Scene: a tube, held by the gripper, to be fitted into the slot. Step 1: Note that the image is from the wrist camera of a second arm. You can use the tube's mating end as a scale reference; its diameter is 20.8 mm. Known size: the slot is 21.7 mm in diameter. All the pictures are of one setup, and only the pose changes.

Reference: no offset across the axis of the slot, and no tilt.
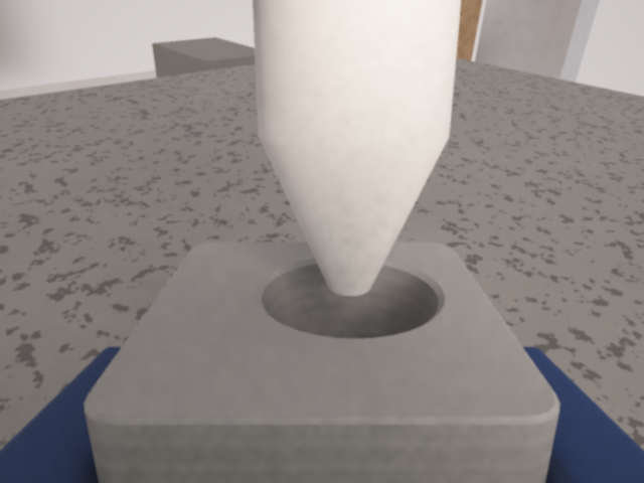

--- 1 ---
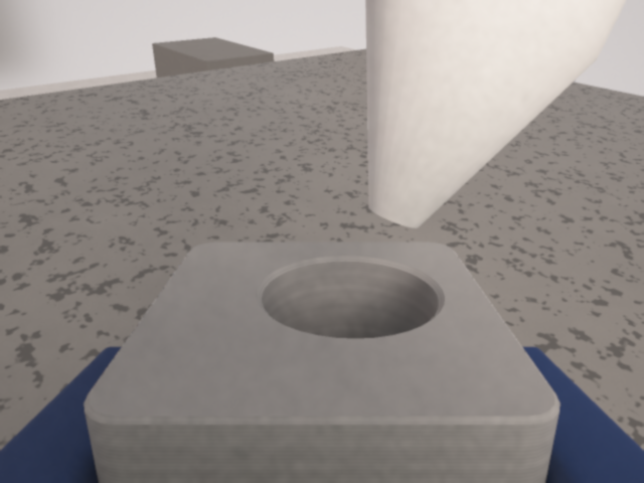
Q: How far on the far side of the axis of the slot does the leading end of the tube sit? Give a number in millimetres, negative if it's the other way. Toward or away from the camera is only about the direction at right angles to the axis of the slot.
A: -8.8
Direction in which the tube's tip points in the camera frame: [-0.34, 0.90, 0.27]

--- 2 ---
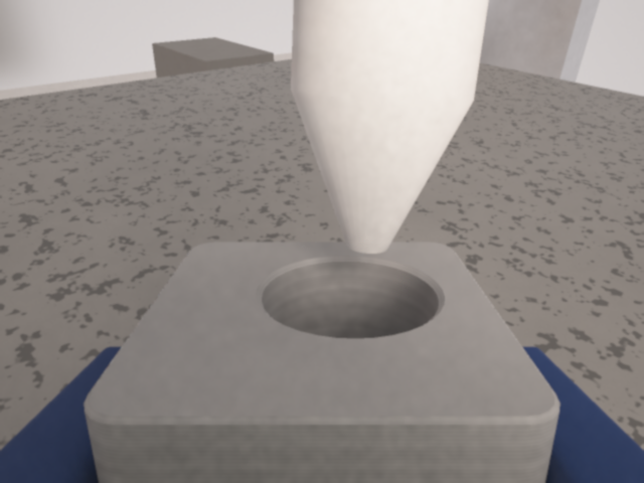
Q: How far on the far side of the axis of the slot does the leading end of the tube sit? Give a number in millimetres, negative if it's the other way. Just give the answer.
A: 3.8
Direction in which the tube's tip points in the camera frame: [-0.05, 0.94, 0.33]

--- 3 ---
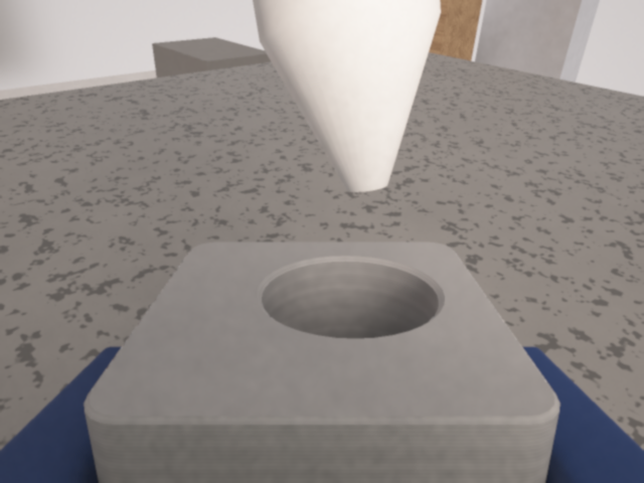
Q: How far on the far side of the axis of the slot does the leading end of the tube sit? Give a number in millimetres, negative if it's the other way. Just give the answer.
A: 5.8
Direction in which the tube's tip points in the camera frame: [0.14, 0.95, 0.29]

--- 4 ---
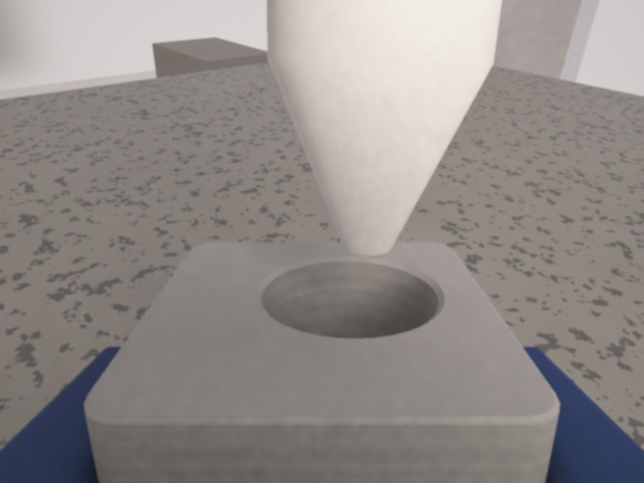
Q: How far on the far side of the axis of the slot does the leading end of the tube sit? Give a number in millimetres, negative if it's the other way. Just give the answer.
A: -5.6
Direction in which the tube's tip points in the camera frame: [-0.02, 0.94, 0.34]

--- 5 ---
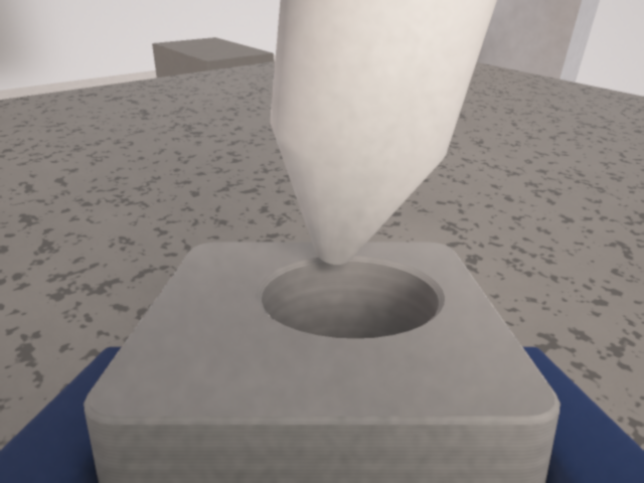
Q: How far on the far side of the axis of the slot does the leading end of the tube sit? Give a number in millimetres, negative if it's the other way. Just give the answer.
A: 8.7
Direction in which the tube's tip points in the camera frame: [-0.14, 0.79, 0.60]

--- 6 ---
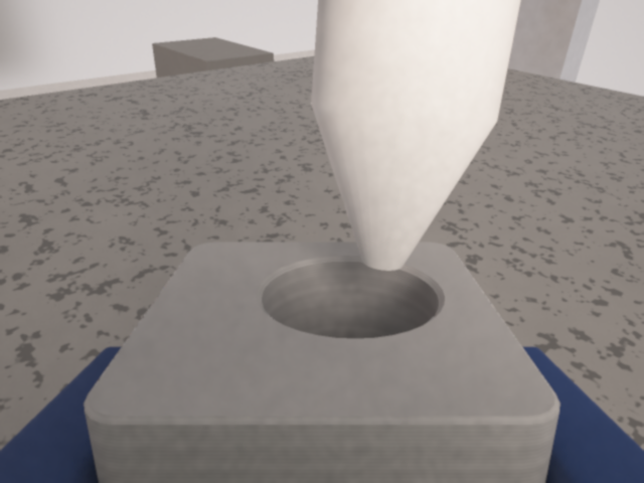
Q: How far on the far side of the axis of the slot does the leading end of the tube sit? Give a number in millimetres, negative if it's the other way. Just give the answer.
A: 3.0
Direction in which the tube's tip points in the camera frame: [-0.08, 0.94, 0.34]

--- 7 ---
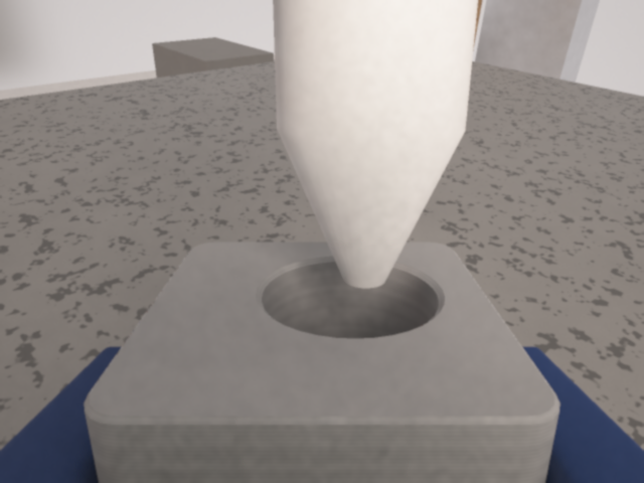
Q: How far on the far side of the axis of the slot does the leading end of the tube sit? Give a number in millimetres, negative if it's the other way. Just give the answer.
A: 1.2
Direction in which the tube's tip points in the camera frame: [0.00, 0.94, 0.34]
